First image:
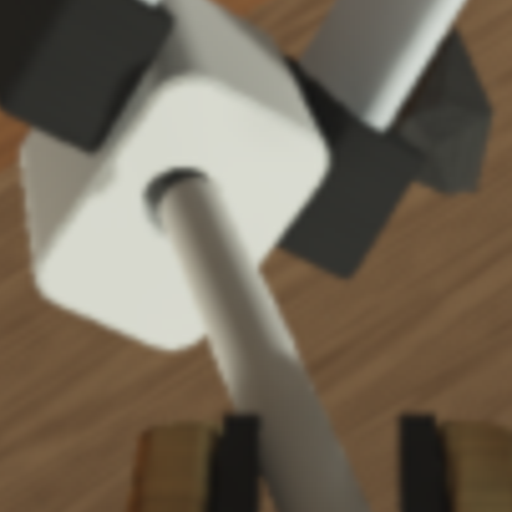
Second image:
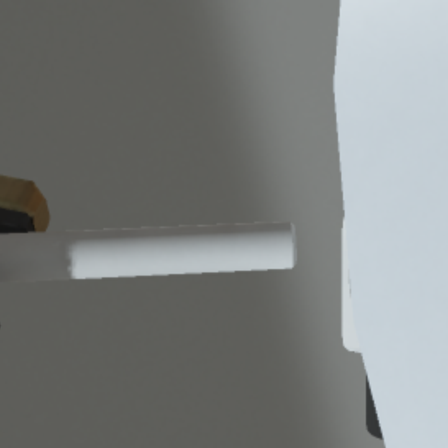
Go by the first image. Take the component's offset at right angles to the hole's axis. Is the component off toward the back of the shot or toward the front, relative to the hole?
Toward the front

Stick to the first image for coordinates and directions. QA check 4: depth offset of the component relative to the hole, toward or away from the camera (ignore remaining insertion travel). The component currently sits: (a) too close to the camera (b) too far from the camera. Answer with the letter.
a

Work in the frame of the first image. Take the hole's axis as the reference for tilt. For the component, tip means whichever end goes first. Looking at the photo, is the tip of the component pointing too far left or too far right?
It's pointing too far left.

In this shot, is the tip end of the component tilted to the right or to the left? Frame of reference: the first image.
It's tilted to the left.
